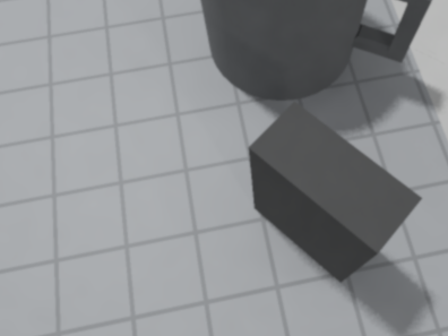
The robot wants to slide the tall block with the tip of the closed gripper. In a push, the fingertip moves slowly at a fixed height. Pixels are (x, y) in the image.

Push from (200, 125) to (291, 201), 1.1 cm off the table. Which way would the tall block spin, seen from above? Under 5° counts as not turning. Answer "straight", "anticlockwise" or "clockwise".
straight
